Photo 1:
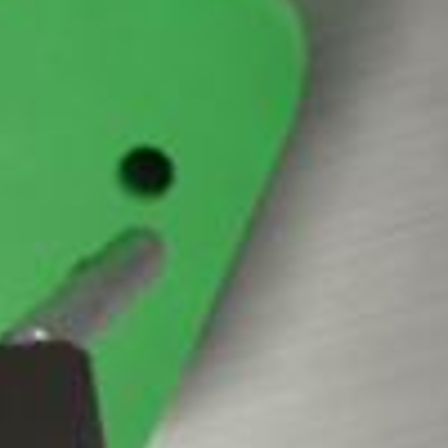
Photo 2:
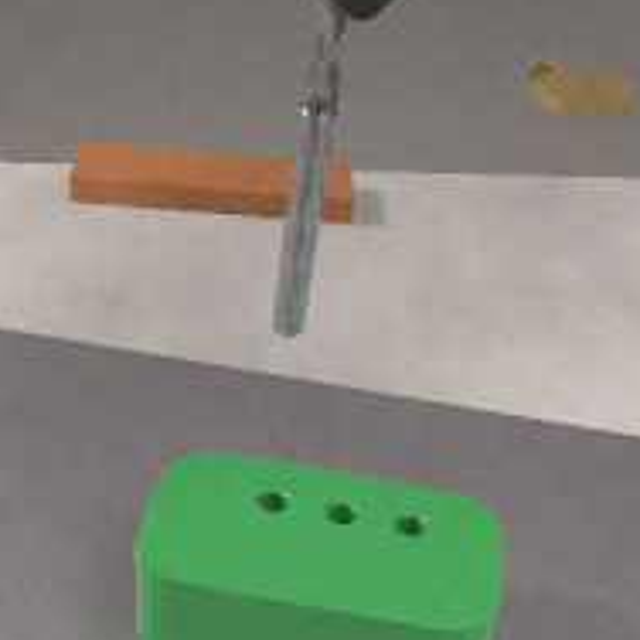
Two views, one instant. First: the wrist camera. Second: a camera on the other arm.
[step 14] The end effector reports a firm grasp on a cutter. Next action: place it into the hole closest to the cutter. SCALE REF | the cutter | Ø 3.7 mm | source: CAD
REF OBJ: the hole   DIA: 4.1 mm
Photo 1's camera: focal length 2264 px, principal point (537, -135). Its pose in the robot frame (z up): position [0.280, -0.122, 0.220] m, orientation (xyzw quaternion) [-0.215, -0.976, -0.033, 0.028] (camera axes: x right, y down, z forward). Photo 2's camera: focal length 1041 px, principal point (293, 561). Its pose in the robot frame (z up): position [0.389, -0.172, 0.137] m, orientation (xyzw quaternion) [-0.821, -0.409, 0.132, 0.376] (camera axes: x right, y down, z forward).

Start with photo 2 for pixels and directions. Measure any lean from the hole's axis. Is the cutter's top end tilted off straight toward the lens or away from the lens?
Toward the lens, 7 degrees.
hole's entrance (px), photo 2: (272, 500)
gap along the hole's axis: 25 mm
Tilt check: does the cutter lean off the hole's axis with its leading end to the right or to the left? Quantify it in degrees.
left, 2°
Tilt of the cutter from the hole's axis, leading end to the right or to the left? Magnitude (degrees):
left, 2°
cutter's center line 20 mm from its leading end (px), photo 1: (58, 329)
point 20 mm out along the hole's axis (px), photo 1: (114, 230)
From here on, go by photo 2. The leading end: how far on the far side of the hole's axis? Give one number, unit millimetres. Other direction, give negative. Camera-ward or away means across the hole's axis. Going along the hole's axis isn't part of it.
2
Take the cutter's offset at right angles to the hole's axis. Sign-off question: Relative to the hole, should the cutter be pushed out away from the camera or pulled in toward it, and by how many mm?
In toward the camera, 2 mm
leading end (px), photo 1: (140, 252)
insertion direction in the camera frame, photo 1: [-0.07, -0.05, 1.00]
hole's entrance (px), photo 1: (145, 174)
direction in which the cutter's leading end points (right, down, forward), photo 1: [0.06, -0.05, 1.00]
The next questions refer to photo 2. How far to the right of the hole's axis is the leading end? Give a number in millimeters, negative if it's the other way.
0
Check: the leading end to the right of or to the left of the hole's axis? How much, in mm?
0 mm
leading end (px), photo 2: (288, 328)
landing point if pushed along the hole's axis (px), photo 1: (174, 180)
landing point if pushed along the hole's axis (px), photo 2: (272, 489)
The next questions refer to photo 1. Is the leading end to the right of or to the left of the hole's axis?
right
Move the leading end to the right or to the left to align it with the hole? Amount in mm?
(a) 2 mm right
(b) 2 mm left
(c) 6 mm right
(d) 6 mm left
b
